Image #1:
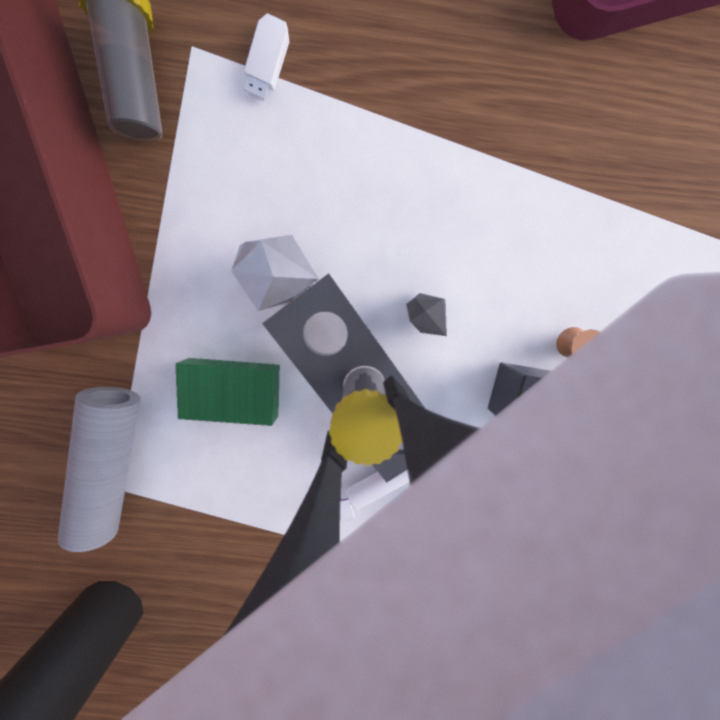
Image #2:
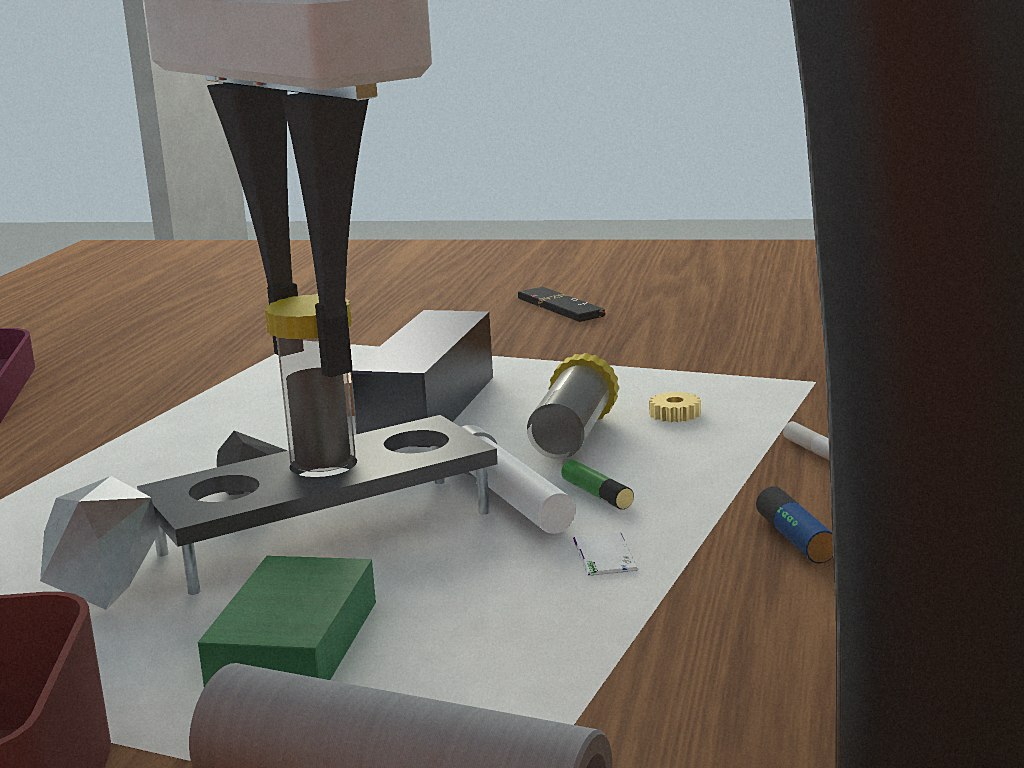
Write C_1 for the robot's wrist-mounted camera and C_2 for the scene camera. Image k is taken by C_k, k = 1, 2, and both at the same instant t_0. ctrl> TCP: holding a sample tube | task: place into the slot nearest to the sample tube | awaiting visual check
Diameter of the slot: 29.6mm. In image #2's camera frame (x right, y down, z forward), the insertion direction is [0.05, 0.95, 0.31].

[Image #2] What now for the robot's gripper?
It's lined up and straight, so guide it straight in.
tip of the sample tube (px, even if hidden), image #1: [364, 387]
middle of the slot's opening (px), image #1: [364, 386]
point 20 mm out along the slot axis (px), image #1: [365, 395]
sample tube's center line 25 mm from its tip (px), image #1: [365, 399]
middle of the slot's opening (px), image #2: [323, 464]
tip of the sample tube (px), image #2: [323, 461]
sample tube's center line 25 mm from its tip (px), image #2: [317, 407]
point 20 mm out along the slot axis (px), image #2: [319, 421]
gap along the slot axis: 1 mm
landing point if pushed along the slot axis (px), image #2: [323, 463]
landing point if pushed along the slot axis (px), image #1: [364, 386]
